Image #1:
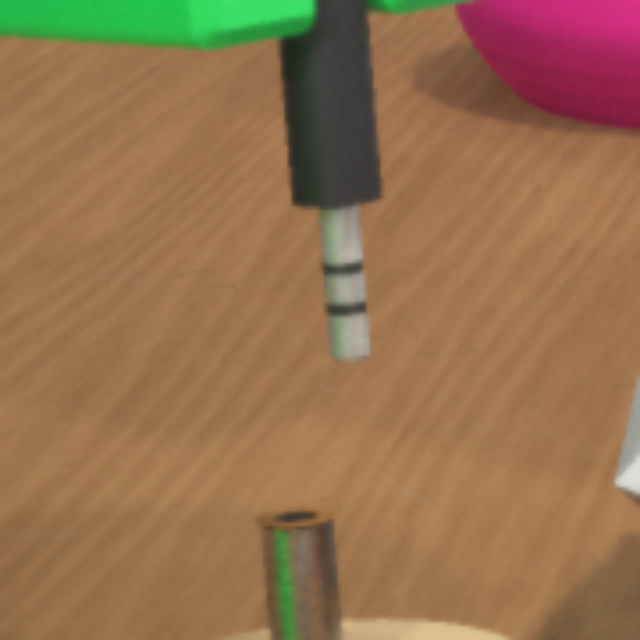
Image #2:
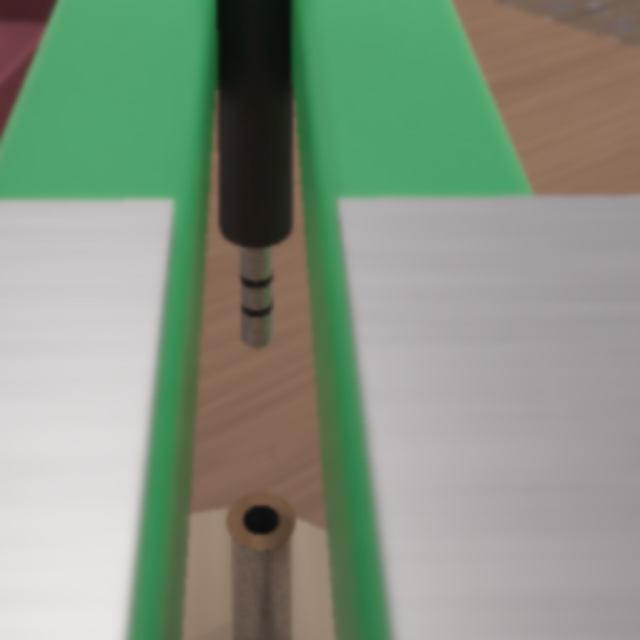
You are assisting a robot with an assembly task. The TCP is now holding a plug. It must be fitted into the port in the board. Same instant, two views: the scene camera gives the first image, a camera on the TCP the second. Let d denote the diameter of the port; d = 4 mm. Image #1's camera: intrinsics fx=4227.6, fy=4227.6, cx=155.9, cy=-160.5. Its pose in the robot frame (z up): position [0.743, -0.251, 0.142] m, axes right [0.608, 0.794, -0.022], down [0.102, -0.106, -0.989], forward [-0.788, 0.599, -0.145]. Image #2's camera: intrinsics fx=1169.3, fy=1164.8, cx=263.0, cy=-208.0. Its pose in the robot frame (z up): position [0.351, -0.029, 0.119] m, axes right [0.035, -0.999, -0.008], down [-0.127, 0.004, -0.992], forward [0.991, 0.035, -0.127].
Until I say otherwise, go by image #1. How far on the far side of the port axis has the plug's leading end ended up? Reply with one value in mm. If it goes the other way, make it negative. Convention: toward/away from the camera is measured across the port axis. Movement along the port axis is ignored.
-6.2

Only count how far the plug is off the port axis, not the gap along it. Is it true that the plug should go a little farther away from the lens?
Yes

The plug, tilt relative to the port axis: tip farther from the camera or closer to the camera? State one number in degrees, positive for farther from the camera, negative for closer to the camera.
-0.1

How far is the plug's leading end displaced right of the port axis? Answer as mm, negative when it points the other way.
5.8

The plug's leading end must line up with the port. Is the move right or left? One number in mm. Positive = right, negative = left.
-5.8
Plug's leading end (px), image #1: (350, 359)
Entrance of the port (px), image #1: (296, 517)
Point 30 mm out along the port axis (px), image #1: (268, 181)
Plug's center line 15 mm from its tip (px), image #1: (336, 188)
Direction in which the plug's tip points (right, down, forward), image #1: [0.08, 0.99, 0.07]
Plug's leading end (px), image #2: (257, 341)
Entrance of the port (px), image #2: (261, 520)
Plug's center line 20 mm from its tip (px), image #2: (255, 175)
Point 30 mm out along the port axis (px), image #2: (259, 266)
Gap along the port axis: 14.9 mm
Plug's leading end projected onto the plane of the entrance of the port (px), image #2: (257, 456)
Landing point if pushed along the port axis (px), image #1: (364, 528)

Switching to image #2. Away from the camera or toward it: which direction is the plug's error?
Away from the camera.

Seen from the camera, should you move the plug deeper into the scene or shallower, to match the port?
Shallower
